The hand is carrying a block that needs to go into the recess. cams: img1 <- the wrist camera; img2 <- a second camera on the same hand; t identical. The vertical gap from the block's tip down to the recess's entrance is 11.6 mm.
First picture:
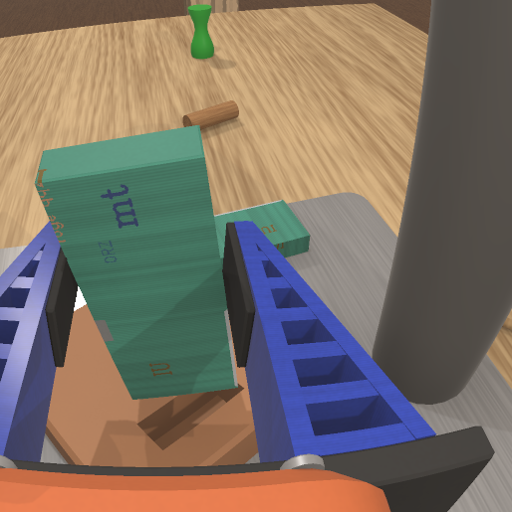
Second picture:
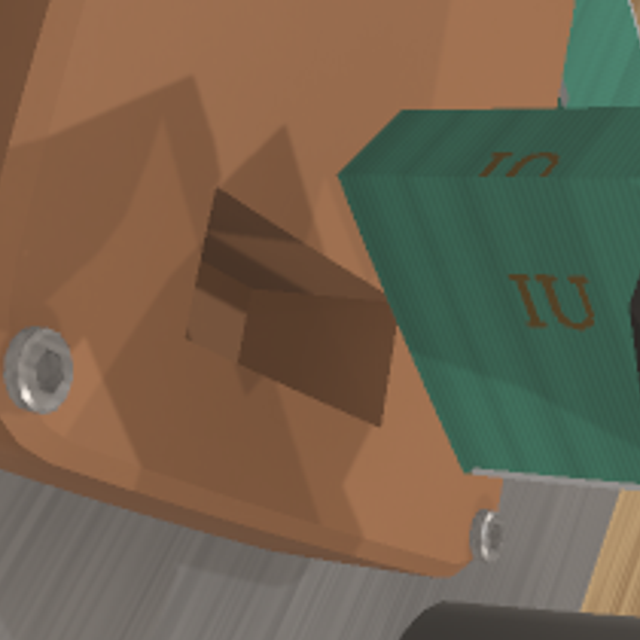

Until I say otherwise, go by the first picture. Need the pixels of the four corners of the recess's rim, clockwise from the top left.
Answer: (136, 423), (217, 366), (244, 388), (162, 450)

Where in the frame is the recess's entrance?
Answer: (191, 406)

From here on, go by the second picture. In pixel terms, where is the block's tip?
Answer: (427, 297)

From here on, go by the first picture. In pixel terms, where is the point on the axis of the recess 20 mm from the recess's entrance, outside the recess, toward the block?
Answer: (189, 370)

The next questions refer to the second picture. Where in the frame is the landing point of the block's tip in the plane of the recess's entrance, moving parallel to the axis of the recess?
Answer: (310, 287)

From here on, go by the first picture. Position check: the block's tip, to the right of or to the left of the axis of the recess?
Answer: Left

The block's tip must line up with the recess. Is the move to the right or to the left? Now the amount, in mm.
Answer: Right, 1.6 mm

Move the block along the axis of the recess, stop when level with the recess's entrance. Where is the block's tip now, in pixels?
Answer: (186, 400)

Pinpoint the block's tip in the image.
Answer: (184, 380)

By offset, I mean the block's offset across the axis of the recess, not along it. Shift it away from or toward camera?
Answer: Toward

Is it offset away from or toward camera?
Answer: Away

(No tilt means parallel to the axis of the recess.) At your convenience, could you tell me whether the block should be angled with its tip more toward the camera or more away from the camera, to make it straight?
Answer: Toward

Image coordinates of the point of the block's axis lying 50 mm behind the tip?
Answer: (152, 272)

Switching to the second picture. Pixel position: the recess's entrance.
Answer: (304, 319)

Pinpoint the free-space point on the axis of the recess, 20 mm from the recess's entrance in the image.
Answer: (511, 338)

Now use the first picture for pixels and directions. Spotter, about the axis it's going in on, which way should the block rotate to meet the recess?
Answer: Counterclockwise
